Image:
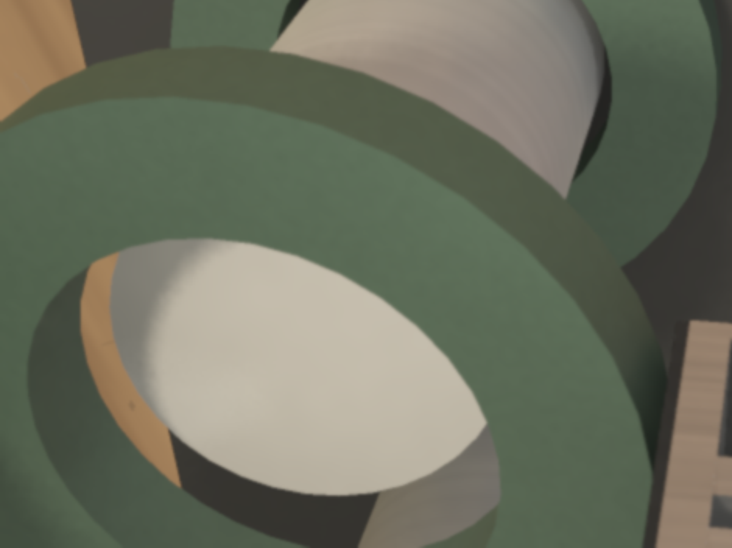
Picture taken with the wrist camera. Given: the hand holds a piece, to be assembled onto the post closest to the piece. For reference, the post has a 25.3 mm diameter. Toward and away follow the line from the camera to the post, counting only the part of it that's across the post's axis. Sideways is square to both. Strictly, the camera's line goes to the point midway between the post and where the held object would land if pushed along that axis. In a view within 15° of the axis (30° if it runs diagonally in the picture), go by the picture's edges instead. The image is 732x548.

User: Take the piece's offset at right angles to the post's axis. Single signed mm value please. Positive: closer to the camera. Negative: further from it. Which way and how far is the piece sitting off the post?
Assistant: 1.4
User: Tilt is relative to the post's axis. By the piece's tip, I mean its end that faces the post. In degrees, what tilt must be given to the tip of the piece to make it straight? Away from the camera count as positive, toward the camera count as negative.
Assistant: +7.0°
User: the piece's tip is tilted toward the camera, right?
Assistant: yes
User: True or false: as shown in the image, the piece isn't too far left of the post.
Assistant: True
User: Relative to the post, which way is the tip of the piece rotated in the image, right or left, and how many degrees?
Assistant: Right, 4.2 degrees
